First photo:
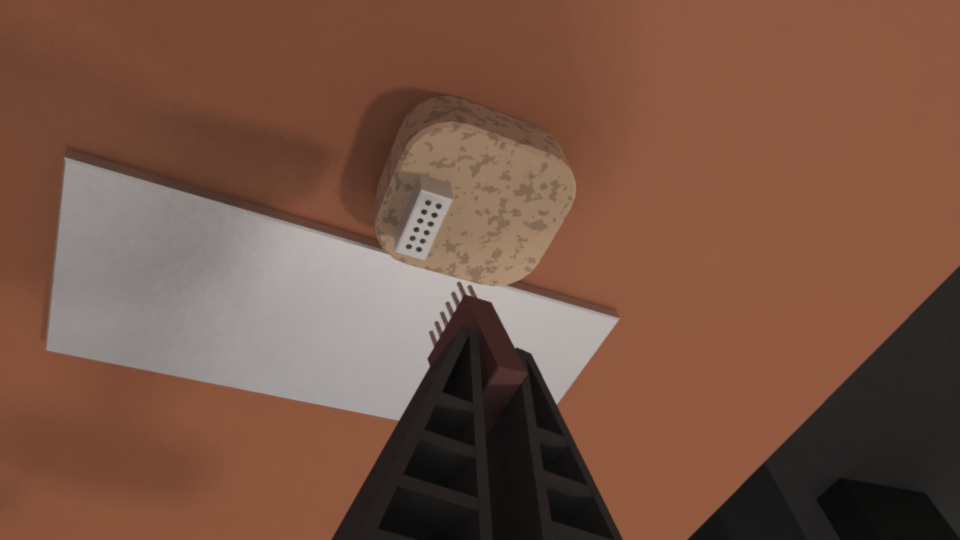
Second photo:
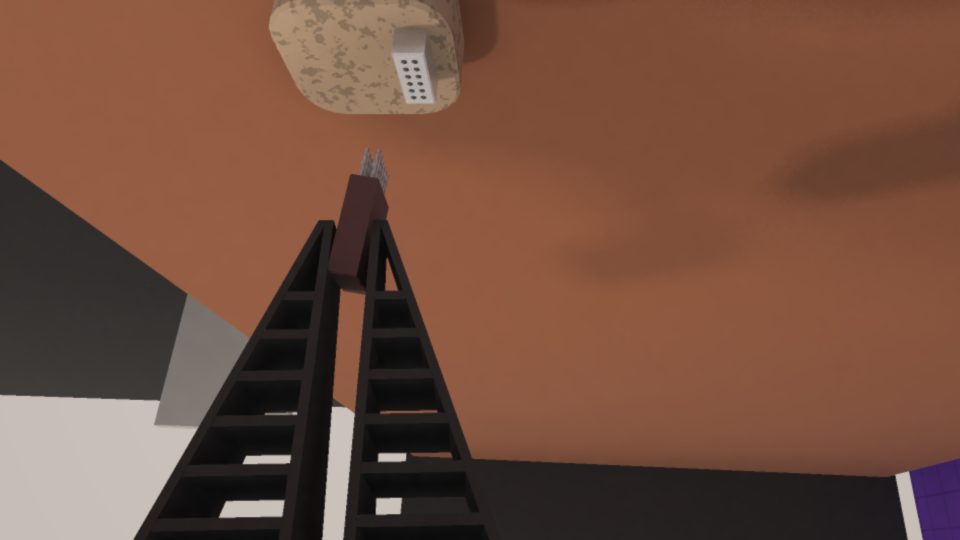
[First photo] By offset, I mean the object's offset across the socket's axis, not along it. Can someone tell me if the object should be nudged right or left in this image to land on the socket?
It should be nudged left.
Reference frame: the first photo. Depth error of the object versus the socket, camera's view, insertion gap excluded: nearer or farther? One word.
farther
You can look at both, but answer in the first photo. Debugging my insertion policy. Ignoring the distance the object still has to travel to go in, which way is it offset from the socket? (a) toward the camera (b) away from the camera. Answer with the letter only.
b
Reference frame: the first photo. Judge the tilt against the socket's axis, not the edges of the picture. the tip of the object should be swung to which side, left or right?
right
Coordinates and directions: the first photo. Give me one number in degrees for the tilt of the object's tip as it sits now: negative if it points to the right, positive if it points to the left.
+10°
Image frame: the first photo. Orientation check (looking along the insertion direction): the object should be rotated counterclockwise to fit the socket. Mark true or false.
True
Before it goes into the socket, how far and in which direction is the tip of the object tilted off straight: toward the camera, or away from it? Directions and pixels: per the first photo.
3° away from the camera
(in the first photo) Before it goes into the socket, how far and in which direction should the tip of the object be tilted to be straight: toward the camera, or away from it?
3° toward the camera
